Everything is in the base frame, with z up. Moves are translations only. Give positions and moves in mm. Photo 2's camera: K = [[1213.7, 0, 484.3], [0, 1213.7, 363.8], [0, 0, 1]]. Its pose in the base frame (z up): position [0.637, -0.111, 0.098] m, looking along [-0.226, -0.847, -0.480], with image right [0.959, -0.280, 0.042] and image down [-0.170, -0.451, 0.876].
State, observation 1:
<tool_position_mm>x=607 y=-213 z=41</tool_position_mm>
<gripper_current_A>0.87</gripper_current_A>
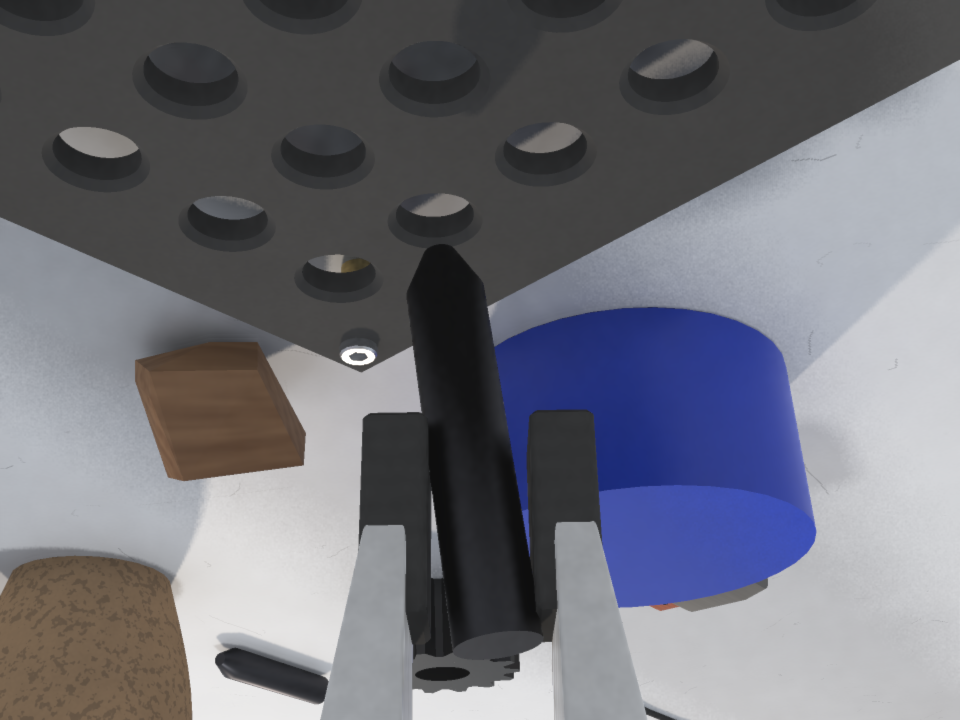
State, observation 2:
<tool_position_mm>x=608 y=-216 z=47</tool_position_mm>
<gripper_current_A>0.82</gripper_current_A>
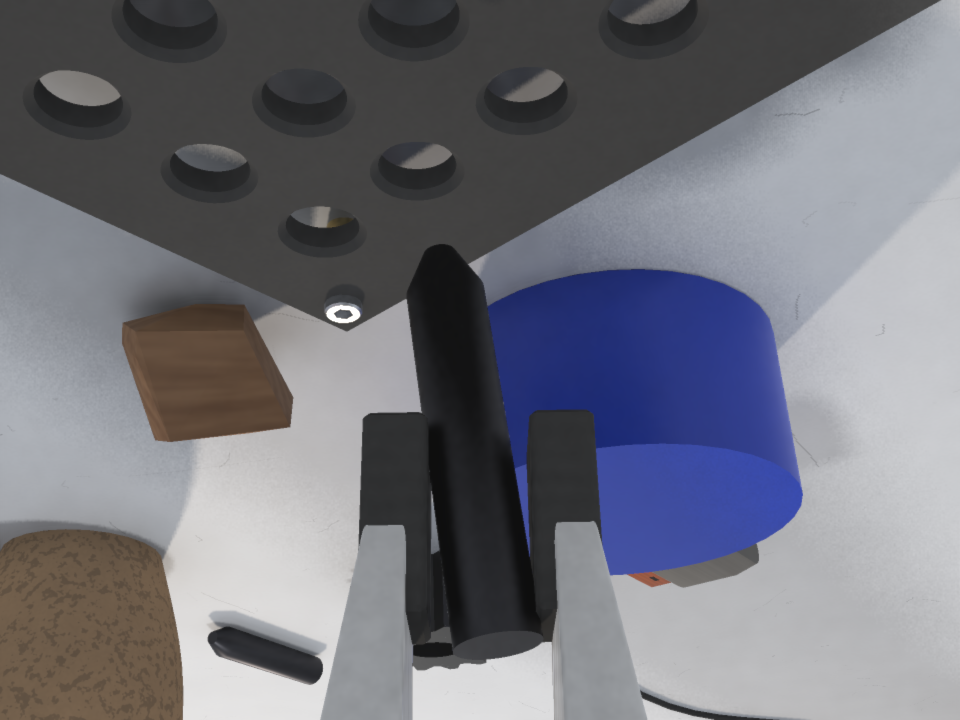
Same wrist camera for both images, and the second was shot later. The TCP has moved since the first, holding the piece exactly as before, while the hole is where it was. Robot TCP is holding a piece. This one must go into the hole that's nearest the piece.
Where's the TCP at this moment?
x=608 y=-216 z=47

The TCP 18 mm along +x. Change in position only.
x=18 y=0 z=0
